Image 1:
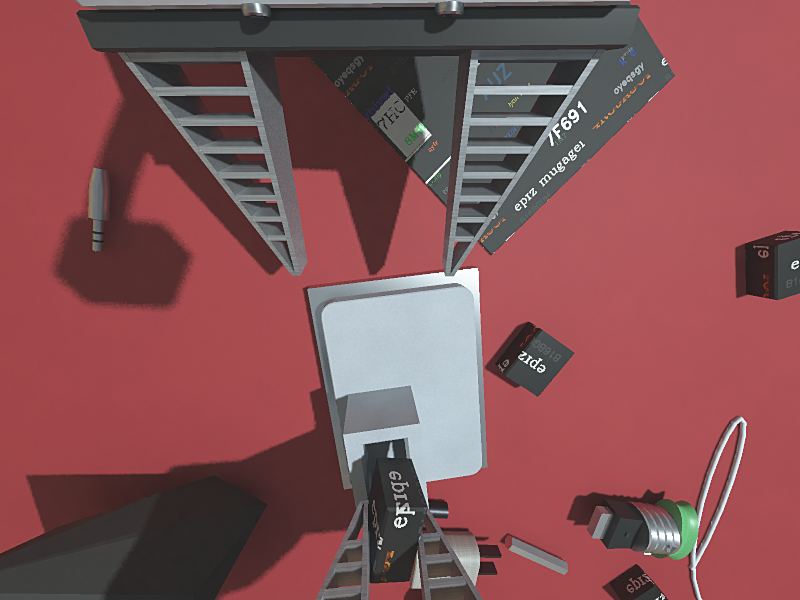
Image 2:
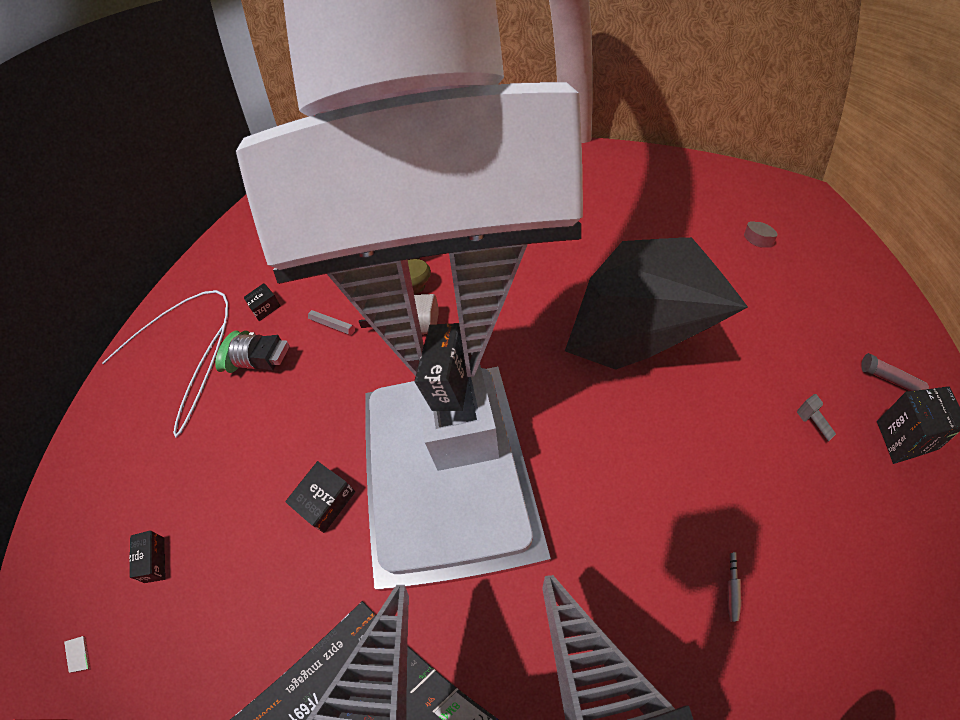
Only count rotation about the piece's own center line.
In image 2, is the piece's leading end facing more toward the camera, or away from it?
Away
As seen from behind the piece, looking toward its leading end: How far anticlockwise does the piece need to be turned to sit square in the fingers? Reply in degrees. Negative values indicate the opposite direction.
13.7
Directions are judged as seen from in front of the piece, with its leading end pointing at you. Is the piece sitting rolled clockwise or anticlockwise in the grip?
Anticlockwise
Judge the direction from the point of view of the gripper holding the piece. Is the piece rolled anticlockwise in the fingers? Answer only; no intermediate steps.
No
